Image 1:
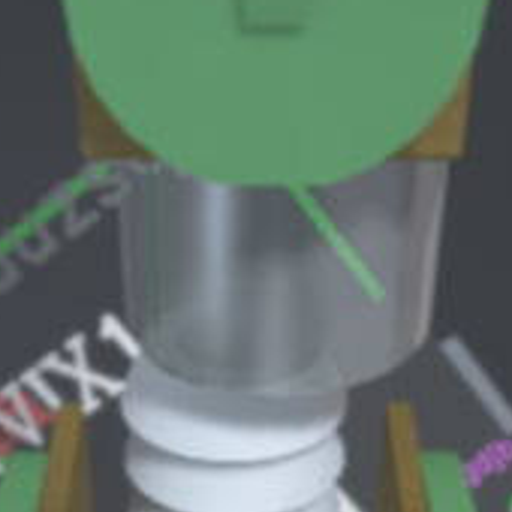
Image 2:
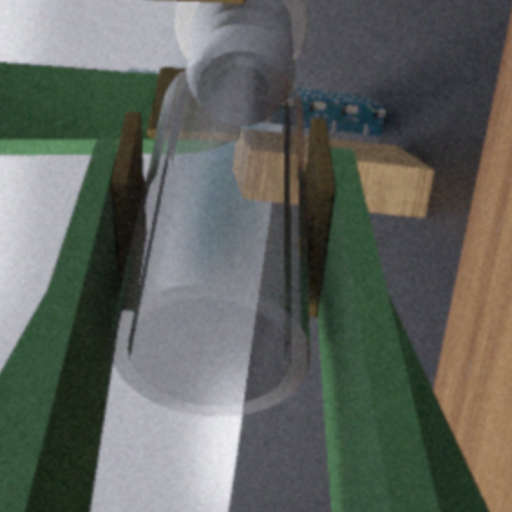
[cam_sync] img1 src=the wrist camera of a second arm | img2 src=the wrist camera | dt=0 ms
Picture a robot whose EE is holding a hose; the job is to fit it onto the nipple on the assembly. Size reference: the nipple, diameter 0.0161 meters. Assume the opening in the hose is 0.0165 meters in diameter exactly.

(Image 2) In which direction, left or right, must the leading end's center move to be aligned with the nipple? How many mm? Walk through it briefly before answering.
Leading end at (232, 117), nipple at (240, 90)
Gap along the axis ≈ 2.6 mm
Pushed straight on, it lands at (233, 107)
Its miss has a component of 7.4 px left
Scale that way ≈ 6.92 px/mm
Offset = 7.4 / 6.92 = 1.1 mm
Answer: 1.1 mm right
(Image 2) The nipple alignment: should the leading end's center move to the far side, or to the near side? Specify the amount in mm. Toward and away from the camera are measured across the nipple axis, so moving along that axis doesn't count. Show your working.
Image 2: leading end at (232, 117), nipple at (240, 90)
Image 1: leading end at (277, 313), nipple at (233, 340)
Let g be the gap along the axis, d the offset away from image 2's camera, and s the offset to the right in image 2
s ≈ -1.1 mm
In image 2 it looks 3.9 mm out along the axis: 0.52 g + 0.86 d + 0.01 s = 3.9
In image 1 it looks 1.8 mm out along the axis: 0.87 g + 0.49 s = 1.8
Solving: g = 2.7 mm, d = 2.9 mm
Answer: 2.9 mm to the near side
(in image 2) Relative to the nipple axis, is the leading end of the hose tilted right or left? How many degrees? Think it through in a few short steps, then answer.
Leading end at (232, 117)
30 mm back along its center line: (218, 260)
If it were straight, that would be at (228, 260)
The difference has a component of 9.7 px left
At about 8.75 px/mm, that's 9.7 / 8.75 = 1.1 mm
Its tail end leans asin(1.1 / 30) = 2° that way, so its leading end points right
Answer: 2 degrees right
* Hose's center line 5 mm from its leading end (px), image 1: (279, 245)
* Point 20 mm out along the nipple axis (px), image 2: (239, 173)
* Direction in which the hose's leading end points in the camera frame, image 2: [0.06, -0.63, 0.77]
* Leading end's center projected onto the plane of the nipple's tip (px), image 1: (277, 347)
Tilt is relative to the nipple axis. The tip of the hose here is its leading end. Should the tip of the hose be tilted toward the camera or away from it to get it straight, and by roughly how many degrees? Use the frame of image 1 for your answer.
Toward the camera, 2°
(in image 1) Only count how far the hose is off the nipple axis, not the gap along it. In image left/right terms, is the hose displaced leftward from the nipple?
No
